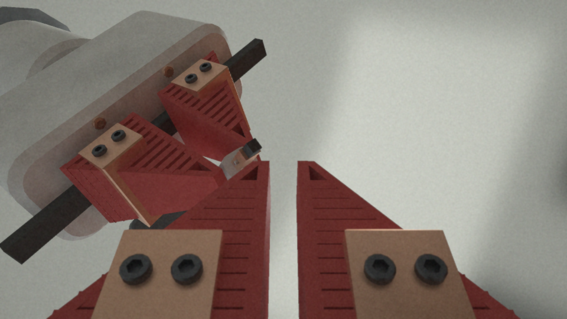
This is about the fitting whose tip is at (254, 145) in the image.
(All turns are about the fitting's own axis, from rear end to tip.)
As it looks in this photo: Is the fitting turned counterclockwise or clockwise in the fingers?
Clockwise
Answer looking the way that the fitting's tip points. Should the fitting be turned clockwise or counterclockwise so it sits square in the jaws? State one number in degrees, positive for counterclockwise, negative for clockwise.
-11.7
